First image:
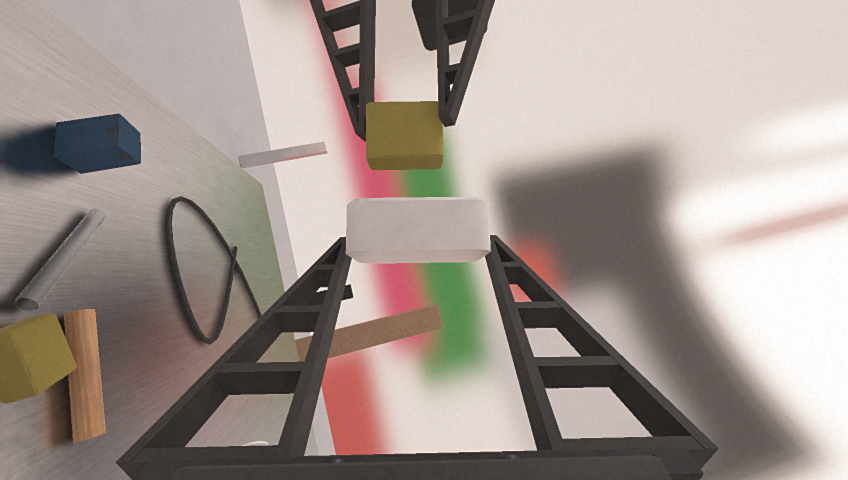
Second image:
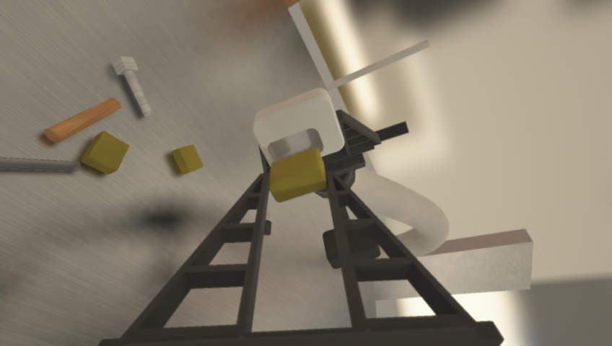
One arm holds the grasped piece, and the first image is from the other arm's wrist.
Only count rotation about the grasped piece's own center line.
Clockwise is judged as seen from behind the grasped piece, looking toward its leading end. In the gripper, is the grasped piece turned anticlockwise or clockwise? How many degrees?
20 degrees anticlockwise
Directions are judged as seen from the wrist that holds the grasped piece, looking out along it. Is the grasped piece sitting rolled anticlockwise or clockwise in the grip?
Anticlockwise
